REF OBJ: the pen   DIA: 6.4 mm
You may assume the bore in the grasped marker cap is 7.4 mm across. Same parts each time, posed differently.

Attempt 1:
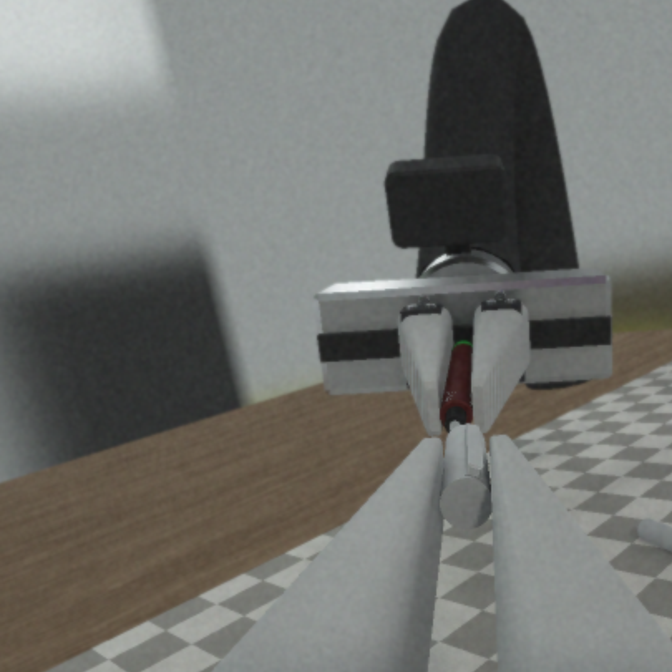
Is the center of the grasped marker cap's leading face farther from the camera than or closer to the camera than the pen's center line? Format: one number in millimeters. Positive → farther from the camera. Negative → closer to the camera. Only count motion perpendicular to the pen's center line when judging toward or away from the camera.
-2

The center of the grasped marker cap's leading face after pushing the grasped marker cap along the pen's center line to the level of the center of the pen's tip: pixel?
[466, 428]

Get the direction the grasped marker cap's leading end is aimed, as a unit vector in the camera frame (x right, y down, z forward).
[-0.02, -0.18, 0.98]

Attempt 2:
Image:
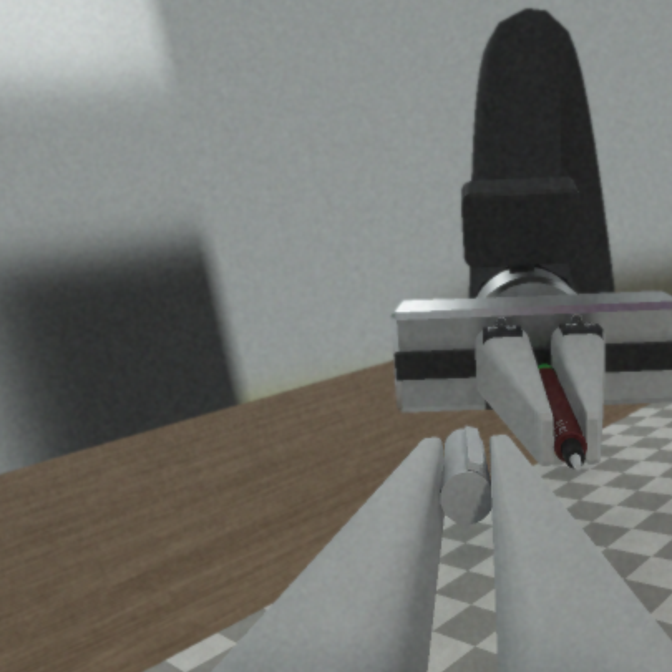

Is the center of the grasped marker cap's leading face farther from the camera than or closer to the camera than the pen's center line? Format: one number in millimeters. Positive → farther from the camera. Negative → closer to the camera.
-15

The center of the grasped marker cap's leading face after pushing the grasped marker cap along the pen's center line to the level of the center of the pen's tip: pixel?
[465, 432]

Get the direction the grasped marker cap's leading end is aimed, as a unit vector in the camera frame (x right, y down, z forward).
[-0.03, -0.14, 0.99]

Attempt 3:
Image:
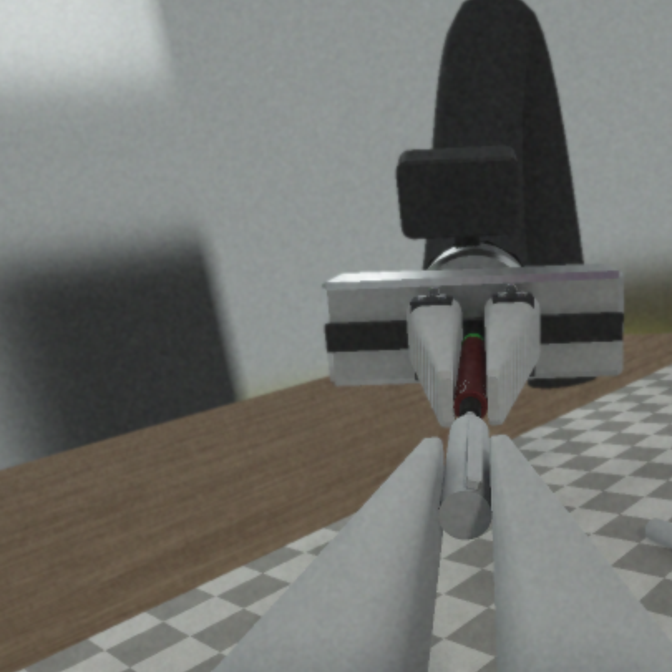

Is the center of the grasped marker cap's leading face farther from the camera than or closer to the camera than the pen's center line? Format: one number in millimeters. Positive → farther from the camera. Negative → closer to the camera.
0

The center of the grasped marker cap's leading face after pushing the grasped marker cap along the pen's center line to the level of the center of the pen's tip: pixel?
[469, 424]

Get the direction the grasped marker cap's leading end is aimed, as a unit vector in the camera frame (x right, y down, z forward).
[0.00, -0.28, 0.96]

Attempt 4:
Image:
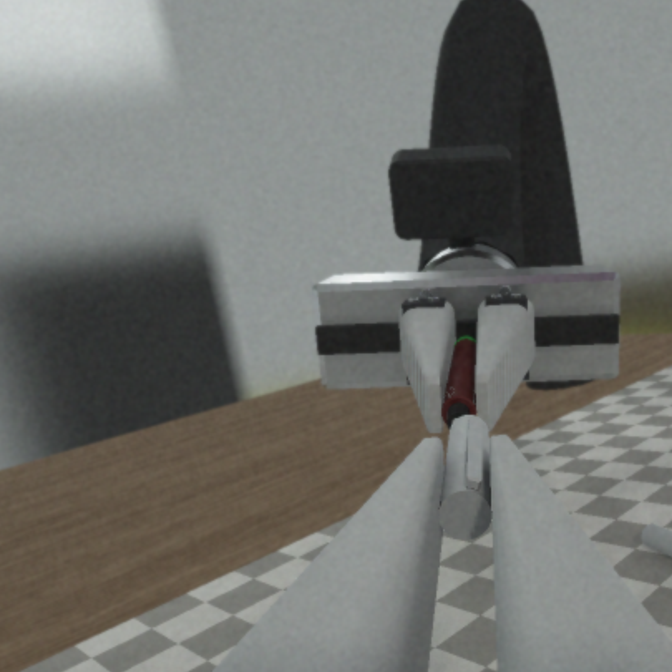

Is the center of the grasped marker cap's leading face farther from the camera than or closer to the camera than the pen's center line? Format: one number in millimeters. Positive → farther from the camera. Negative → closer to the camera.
-1

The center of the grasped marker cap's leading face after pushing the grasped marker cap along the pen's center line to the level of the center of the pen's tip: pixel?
[469, 430]

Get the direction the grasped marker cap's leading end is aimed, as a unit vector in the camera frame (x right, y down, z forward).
[0.00, -0.28, 0.96]

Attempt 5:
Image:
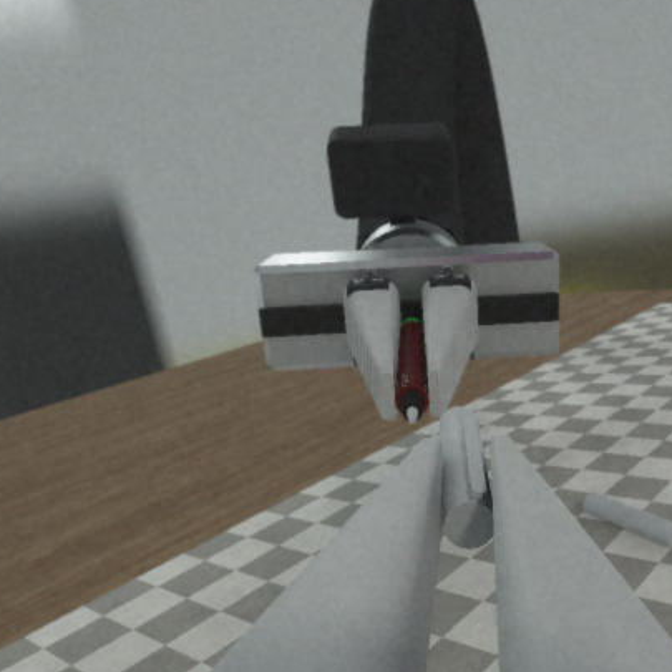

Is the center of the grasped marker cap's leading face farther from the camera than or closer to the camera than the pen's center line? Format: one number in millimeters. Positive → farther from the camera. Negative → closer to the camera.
-2

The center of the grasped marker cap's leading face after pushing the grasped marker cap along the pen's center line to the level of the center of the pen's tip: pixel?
[456, 409]

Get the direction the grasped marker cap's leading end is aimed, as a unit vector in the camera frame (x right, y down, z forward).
[-0.07, -0.36, 0.93]

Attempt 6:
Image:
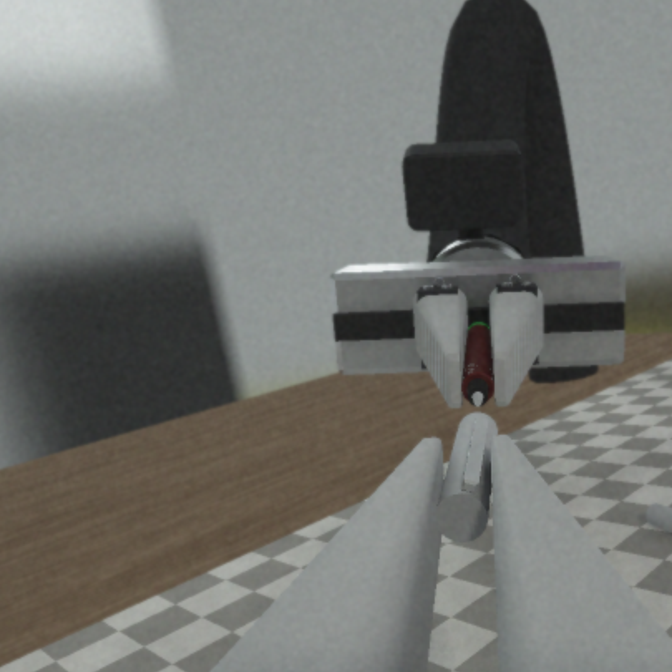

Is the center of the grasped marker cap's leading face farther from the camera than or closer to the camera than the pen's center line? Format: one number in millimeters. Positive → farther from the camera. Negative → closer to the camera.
3

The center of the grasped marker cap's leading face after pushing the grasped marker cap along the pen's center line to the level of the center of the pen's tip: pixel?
[478, 412]

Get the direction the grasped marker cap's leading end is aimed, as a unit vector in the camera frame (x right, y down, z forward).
[0.06, -0.30, 0.95]

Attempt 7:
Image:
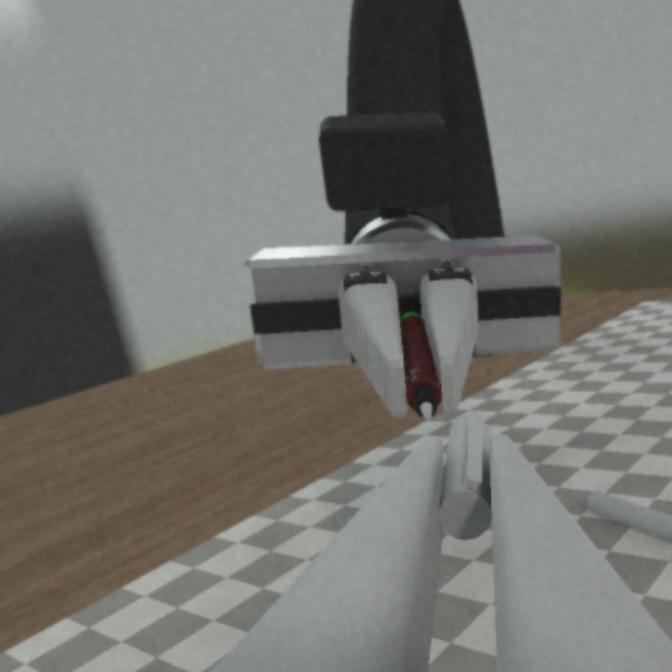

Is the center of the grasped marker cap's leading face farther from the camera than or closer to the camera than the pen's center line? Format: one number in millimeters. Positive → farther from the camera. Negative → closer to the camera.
6

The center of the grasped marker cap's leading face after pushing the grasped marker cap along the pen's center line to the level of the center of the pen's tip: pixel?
[467, 428]

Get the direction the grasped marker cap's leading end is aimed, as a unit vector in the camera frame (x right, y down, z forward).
[0.00, -0.28, 0.96]

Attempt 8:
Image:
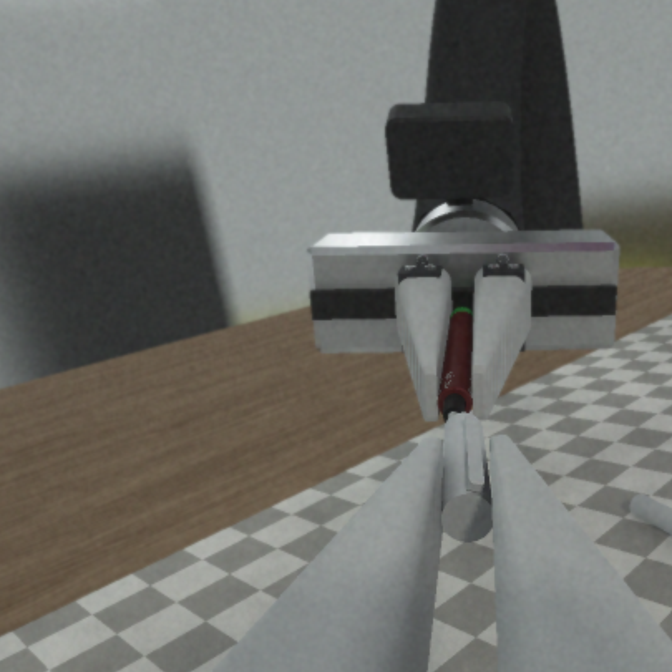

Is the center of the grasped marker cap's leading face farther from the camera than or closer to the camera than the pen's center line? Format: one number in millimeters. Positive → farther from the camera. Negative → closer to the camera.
-1

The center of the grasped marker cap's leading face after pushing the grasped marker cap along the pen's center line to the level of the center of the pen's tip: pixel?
[463, 424]

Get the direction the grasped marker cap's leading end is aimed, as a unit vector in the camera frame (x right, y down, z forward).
[-0.04, -0.30, 0.95]
